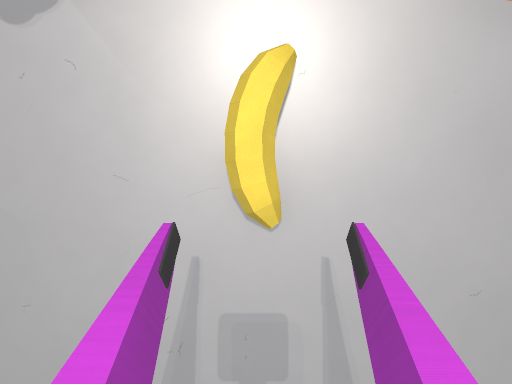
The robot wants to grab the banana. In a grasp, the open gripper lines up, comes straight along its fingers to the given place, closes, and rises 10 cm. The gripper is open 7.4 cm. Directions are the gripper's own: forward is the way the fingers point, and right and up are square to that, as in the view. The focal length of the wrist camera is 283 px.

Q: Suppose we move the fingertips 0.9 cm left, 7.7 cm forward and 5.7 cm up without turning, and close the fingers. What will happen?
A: The fingers miss it, and close on air.

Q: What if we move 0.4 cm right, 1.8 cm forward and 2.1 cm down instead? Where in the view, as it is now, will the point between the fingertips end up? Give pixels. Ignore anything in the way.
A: (269, 228)

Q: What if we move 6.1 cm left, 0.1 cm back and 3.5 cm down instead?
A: (145, 274)

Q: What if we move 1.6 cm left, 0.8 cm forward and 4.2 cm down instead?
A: (234, 266)
